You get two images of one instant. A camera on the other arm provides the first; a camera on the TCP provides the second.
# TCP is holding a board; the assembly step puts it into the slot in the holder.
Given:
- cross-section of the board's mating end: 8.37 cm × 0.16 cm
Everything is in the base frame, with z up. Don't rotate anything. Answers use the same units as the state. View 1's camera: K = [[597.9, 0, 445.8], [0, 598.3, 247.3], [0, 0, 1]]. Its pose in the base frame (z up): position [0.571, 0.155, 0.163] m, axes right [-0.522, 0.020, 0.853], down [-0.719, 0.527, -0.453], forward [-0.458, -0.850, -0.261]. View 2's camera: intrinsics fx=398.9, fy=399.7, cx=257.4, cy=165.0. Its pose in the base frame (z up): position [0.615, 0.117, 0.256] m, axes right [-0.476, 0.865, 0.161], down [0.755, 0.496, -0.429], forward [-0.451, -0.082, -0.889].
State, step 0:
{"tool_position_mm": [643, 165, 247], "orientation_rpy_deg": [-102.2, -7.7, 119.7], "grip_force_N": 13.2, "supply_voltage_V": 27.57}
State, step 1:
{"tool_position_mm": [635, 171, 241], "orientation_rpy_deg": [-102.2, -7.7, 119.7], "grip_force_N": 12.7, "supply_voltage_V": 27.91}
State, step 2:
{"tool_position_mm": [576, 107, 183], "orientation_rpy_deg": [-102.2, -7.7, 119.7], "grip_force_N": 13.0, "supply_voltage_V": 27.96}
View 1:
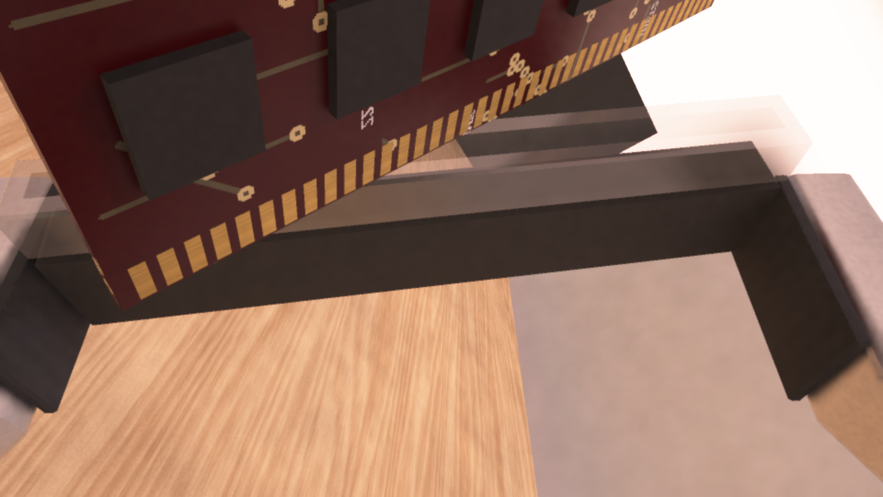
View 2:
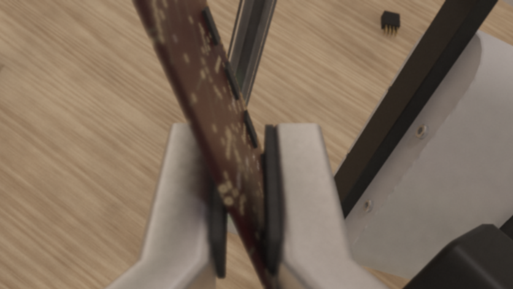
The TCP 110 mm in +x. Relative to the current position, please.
[110, 0, 0]
